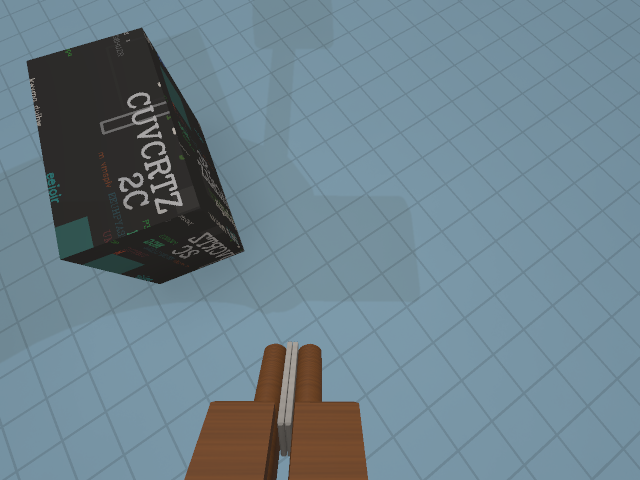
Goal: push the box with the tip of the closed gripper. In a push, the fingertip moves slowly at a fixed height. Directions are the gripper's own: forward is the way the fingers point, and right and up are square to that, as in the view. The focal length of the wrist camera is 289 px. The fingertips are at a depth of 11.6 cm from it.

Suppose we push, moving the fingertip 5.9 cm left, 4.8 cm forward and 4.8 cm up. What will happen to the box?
It slides along with almost no turn.
